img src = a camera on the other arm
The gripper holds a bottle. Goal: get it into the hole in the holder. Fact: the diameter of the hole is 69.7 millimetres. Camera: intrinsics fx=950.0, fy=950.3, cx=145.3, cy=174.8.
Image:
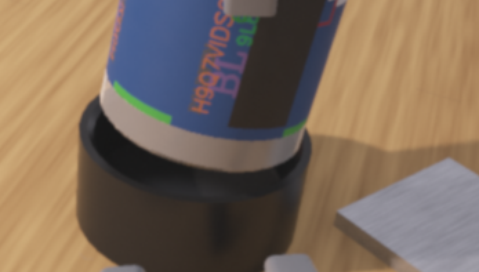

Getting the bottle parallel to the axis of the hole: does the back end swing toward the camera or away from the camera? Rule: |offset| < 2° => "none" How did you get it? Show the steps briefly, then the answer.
If it were straight, the bottle would be seen about 58° from end-on
It's seen about 64° from end-on
Its back end leans 64 - 58 = 6° away from the camera, so its bottom points toward the camera
Answer: toward

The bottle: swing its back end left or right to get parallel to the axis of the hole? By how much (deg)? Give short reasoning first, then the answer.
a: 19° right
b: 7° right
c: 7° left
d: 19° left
Bottom at (199, 120)
30 mm back along its center line: (221, 35)
If it were straight, that would be at (209, 37)
The difference has a component of 11.7 px right
At about 3.26 px/mm, that's 11.7 / 3.26 = 3.6 mm
Its back end leans asin(3.6 / 30) = 7° that way, so its bottom points left
Answer: c

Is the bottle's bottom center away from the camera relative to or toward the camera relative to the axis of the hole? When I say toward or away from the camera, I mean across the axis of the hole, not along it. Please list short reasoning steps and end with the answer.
Bottom at (199, 120), hole at (195, 131)
Gap along the axis ≈ 12.0 mm
Pushed straight in, it lands at (195, 150)
Its miss has a component of 18.8 px toward the camera
Scale that way ≈ 1.63 px/mm
Offset = 18.8 / 1.63 = 11.5 mm
Answer: toward
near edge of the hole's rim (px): (187, 191)
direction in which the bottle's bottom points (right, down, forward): [-0.20, 0.84, 0.50]
